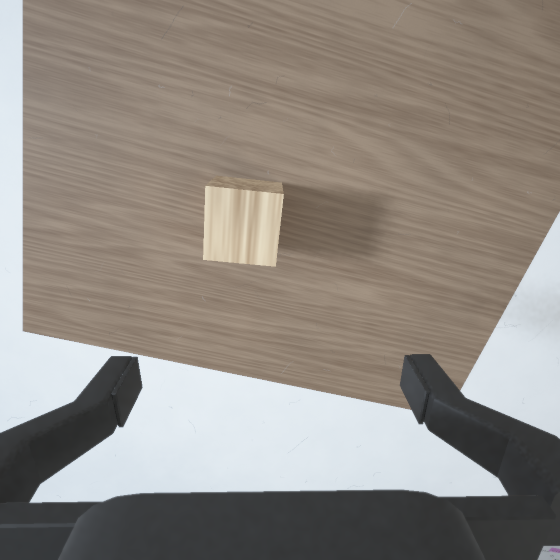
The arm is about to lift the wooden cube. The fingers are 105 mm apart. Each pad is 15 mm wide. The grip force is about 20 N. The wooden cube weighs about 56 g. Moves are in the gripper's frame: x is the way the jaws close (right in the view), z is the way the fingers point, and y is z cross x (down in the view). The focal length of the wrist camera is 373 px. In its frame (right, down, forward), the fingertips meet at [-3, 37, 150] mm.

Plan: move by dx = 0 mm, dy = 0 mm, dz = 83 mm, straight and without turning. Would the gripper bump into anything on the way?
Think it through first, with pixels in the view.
Path of the gripper's tip: [272, 370] to [272, 286]
Height above the table: 140 mm to 56 mm
Nothing is in the way.
Answer: No.
